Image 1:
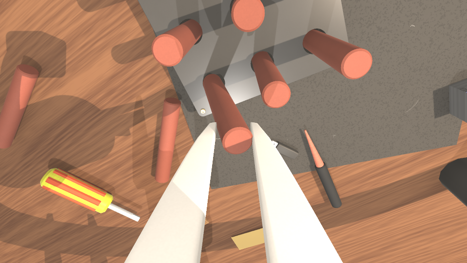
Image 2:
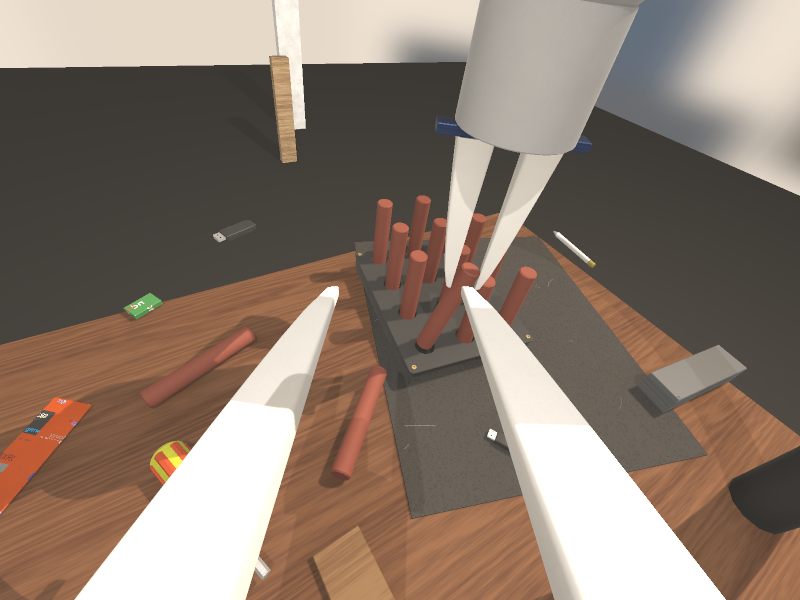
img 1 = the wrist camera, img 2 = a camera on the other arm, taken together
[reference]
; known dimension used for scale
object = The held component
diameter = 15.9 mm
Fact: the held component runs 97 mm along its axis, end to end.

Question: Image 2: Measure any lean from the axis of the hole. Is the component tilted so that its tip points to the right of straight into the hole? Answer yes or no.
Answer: no
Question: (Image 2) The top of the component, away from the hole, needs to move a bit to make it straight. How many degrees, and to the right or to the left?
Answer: 11.7° to the left
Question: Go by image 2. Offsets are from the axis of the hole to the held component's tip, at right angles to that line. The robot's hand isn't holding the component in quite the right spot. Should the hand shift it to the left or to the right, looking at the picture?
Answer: It should shift it to the right.
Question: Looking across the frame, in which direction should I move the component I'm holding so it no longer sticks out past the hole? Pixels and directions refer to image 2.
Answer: To the right.
